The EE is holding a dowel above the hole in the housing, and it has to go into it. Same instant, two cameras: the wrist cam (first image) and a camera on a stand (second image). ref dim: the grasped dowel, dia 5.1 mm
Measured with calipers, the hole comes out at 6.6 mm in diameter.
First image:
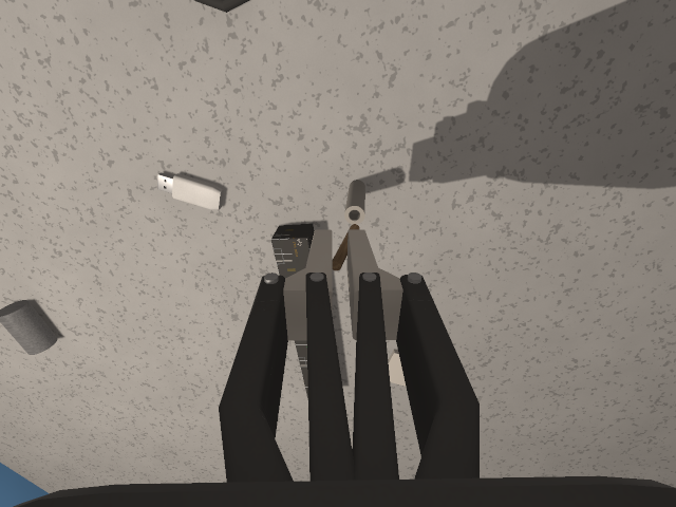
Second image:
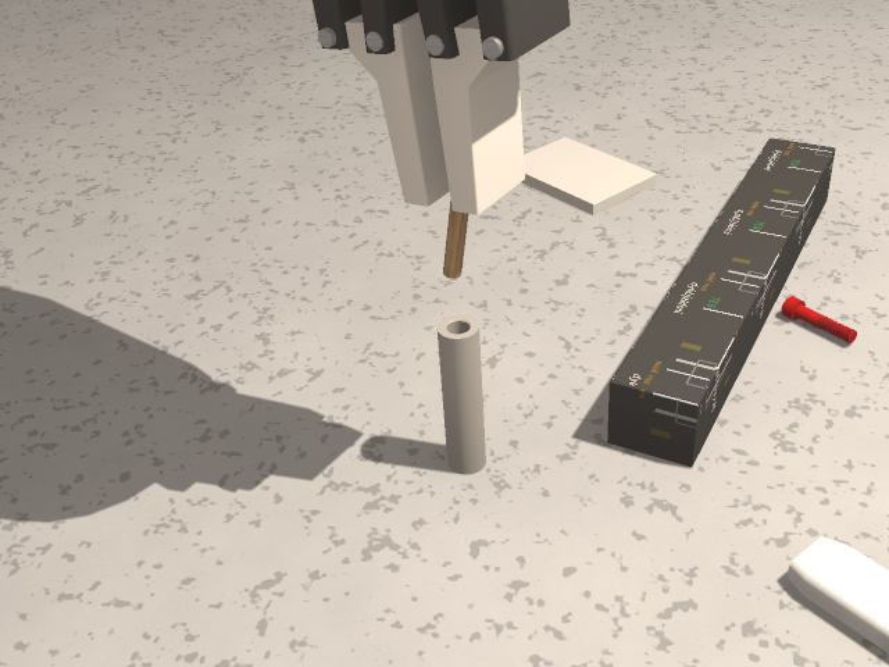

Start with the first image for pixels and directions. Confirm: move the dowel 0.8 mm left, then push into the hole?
Not yet. Tilt the dowel's rear end 10° right, pivoting on its tip. Then make that move, and push it straight in.

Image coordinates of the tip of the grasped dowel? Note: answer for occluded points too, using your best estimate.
(354,228)

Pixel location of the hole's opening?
(354,215)

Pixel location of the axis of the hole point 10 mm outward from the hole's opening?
(353,222)

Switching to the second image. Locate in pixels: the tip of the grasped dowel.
(452,273)

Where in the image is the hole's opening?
(458,326)

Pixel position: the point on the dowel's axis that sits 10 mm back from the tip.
(455,243)

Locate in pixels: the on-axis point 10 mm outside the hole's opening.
(456,296)

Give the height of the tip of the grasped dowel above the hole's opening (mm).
17.4

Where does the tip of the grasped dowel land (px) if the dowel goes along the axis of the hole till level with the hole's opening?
(455,325)

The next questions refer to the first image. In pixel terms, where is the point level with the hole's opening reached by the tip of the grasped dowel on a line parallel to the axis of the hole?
(356,215)

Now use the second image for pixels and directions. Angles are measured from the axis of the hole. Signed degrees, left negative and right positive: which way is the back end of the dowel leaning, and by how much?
+8°

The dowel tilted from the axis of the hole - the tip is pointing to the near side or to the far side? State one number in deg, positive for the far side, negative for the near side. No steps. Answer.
+6

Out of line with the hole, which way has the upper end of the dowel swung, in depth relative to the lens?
Toward the lens
